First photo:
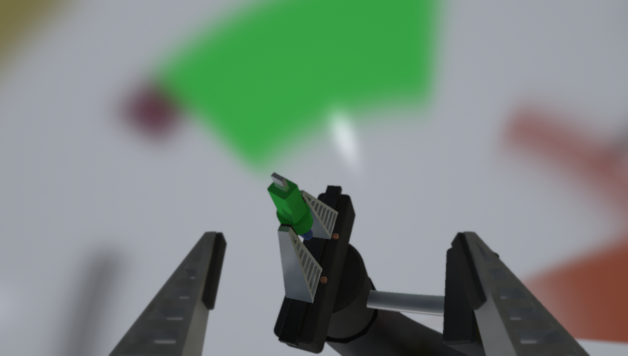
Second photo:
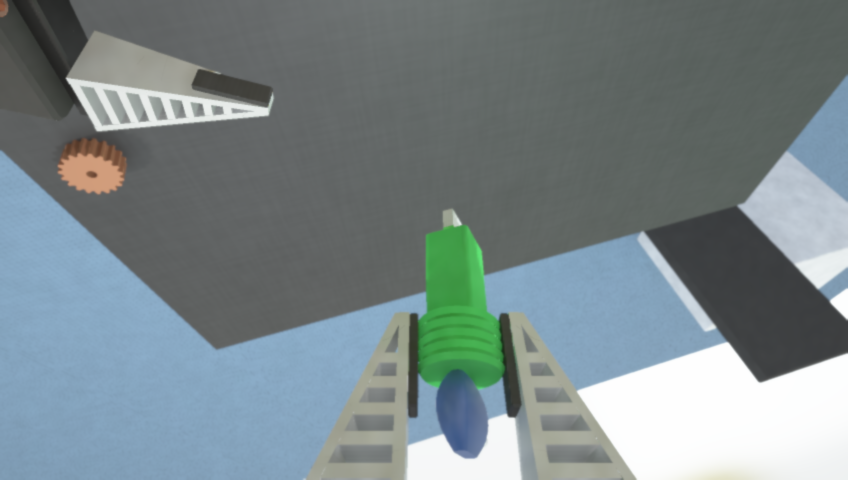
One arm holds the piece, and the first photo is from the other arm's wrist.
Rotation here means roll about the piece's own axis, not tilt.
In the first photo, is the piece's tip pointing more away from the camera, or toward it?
Toward
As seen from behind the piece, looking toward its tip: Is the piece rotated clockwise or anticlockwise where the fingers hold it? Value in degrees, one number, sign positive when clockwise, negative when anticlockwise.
-23
